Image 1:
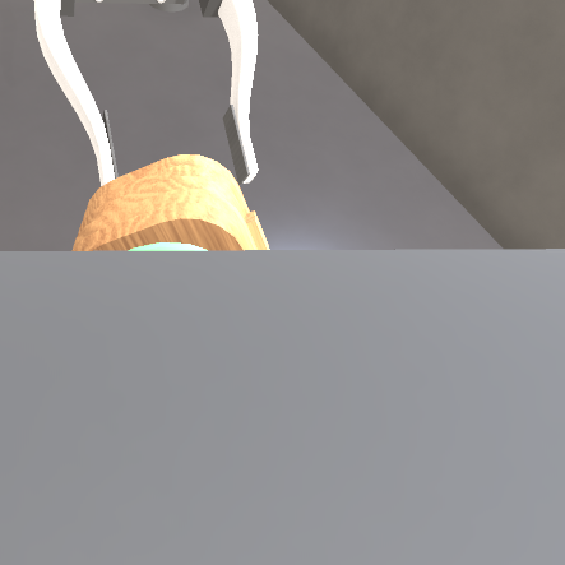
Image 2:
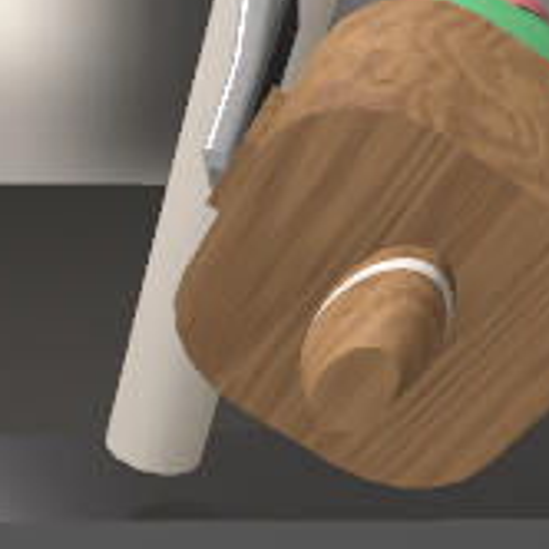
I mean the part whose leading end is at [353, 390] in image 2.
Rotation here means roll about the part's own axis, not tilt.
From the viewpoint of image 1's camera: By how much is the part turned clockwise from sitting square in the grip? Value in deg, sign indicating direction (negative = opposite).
-23.9
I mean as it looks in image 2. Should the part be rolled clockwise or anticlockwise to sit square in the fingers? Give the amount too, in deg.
23.9° anticlockwise
